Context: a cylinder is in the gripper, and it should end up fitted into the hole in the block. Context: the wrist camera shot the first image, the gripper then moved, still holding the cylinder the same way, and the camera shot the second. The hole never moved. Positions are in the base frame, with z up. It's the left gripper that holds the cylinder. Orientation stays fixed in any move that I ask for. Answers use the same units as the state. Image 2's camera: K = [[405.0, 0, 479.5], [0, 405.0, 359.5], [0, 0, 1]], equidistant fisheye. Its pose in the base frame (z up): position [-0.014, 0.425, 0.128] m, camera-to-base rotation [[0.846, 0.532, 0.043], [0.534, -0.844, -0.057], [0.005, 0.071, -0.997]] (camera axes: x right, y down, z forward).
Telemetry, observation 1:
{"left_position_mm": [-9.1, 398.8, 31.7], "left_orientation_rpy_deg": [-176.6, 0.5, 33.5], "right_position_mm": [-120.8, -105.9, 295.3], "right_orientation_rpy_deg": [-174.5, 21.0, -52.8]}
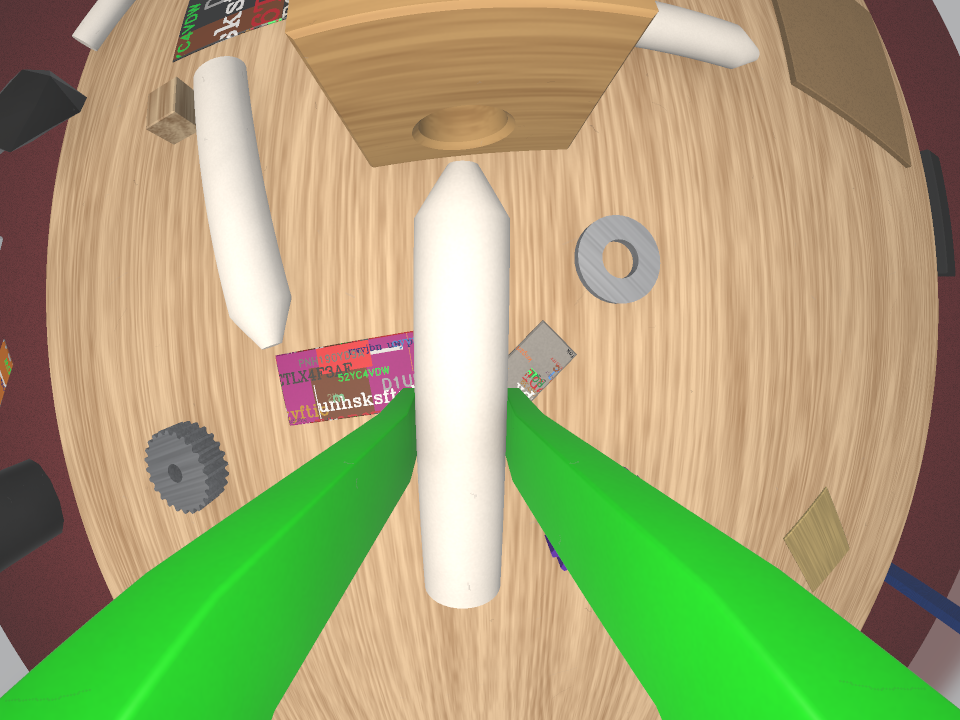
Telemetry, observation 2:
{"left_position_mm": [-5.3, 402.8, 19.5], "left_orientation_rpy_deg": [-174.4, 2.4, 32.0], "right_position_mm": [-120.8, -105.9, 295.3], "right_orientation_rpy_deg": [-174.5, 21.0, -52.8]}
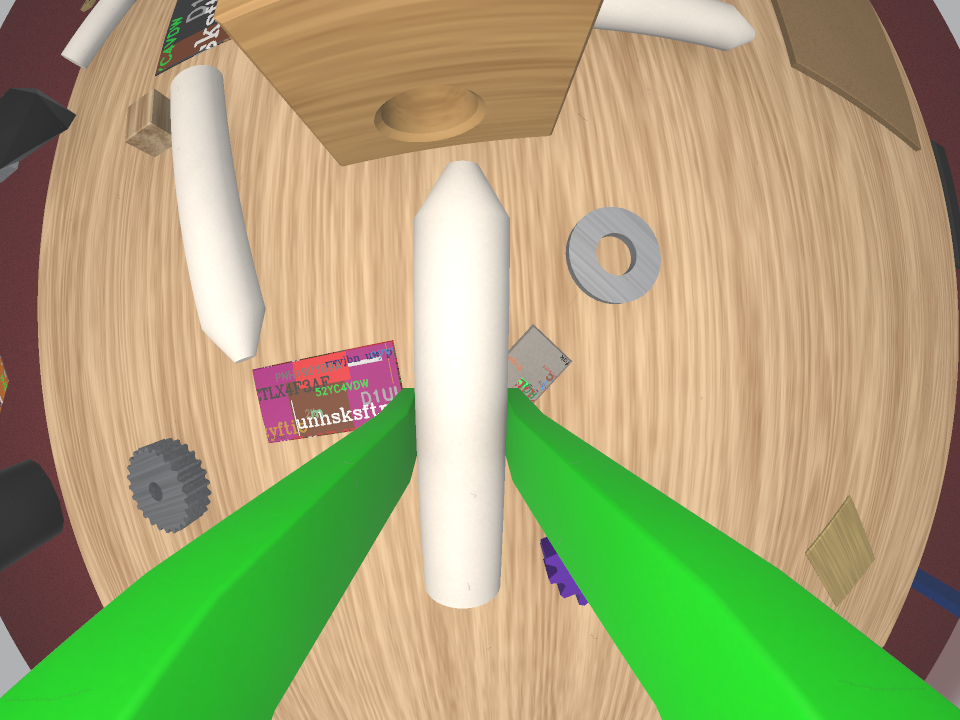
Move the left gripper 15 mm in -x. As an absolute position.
[-20.3, 402.8, 19.5]

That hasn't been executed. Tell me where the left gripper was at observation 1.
[-9.1, 398.8, 31.7]
